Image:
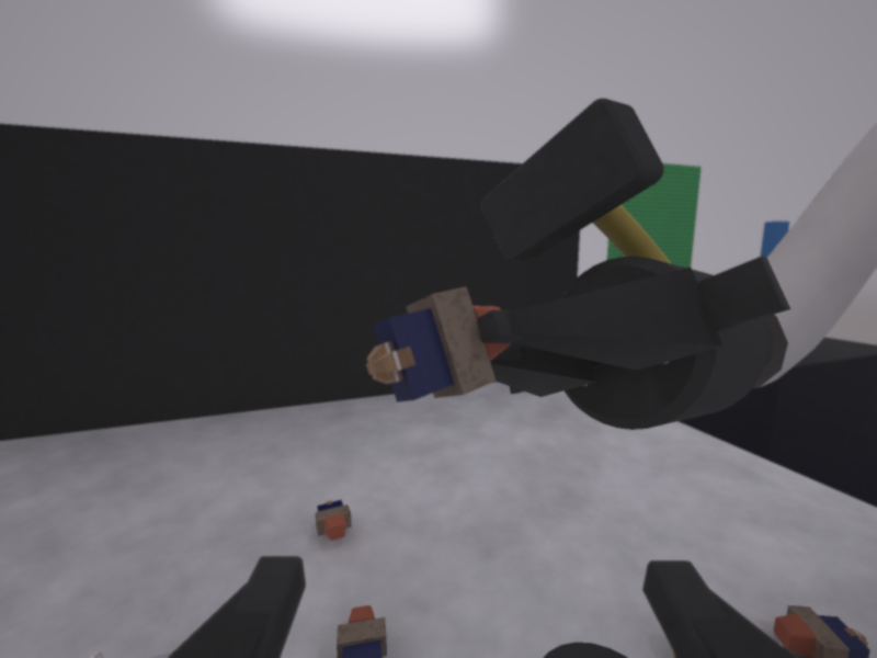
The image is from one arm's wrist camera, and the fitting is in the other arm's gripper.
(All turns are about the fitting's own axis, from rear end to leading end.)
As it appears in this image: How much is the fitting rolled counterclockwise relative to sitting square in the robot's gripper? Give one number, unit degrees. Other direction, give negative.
-7.8
